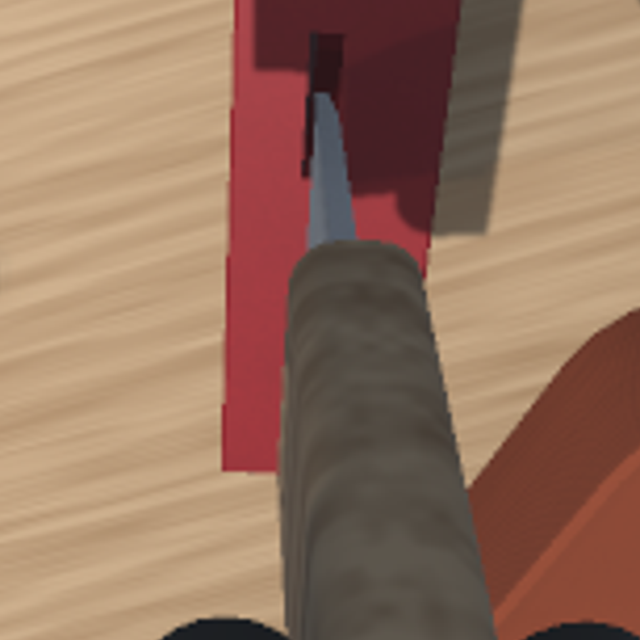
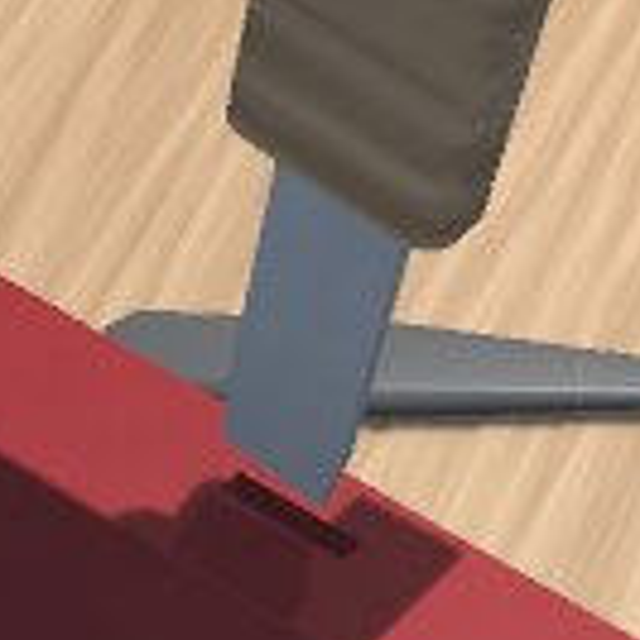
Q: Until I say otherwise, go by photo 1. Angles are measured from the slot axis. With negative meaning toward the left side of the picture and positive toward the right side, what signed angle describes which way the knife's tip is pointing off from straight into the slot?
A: -5°

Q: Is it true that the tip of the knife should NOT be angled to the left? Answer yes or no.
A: yes

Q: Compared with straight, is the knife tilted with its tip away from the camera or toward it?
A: It's tilted with its tip away from the camera.

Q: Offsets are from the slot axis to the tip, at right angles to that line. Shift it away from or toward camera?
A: Toward

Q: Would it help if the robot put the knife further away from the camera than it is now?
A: No

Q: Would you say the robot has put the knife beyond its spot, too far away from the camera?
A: Yes
